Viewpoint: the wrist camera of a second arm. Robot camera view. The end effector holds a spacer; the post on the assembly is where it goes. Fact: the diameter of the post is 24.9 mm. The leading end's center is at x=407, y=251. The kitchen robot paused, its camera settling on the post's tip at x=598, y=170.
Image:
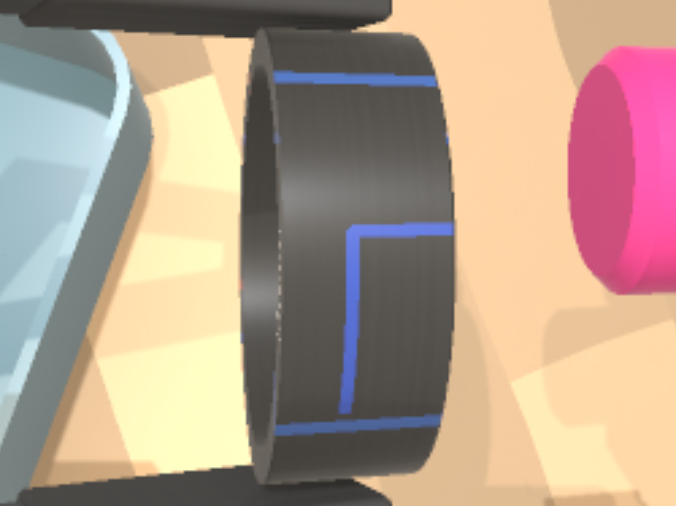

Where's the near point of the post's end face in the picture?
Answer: x=635, y=167
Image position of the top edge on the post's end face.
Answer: x=598, y=65
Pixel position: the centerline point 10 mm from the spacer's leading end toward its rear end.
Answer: x=304, y=253
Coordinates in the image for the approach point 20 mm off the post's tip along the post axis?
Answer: x=398, y=170
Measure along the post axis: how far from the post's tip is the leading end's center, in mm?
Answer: 18 mm
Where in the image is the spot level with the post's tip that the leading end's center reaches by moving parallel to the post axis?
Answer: x=581, y=248
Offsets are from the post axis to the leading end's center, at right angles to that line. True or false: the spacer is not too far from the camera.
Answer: False
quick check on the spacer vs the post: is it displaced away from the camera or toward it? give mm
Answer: away from the camera, 6 mm
